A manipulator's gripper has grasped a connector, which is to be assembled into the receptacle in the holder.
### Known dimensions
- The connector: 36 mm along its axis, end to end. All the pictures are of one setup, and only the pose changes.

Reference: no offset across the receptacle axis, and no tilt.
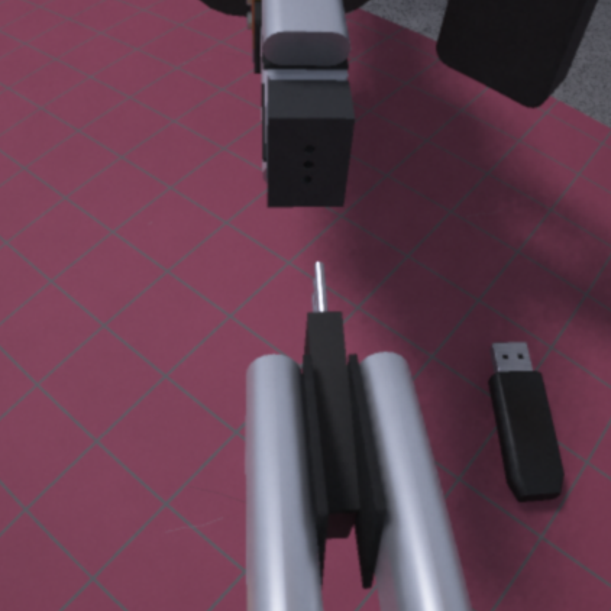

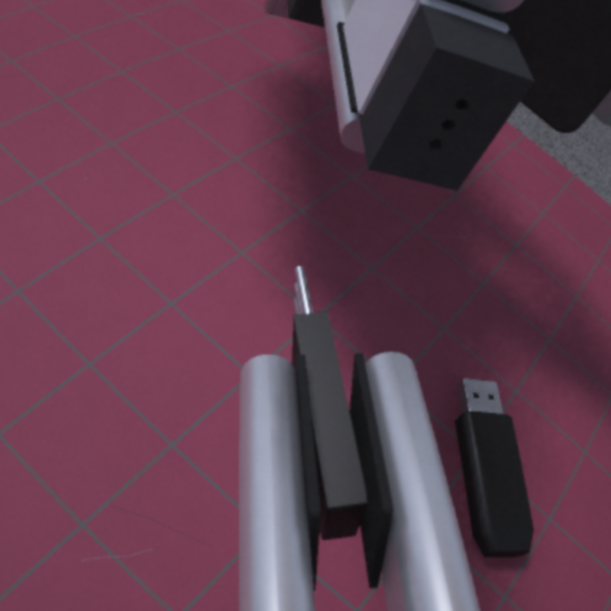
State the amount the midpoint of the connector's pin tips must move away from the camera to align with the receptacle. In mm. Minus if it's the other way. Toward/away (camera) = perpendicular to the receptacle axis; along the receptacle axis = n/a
-21
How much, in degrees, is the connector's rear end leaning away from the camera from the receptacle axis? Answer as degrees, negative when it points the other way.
-1.4
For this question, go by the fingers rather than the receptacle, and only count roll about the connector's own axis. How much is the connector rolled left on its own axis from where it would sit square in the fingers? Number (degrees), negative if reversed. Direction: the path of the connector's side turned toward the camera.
+0.1
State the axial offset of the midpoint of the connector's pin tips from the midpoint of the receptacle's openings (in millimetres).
6 mm

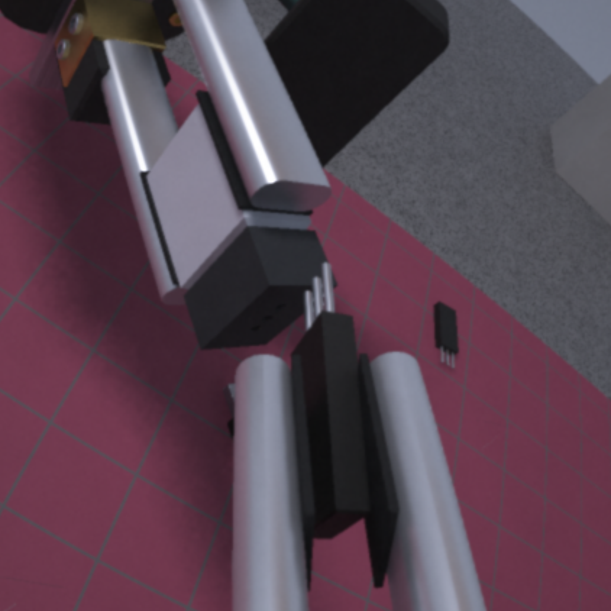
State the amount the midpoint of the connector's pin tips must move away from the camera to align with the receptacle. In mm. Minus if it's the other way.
+9
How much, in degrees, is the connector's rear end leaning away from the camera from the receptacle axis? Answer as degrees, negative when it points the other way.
-15.3
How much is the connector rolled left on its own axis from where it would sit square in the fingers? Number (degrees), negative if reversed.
-18.5
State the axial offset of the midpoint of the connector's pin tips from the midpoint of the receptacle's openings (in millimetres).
1 mm
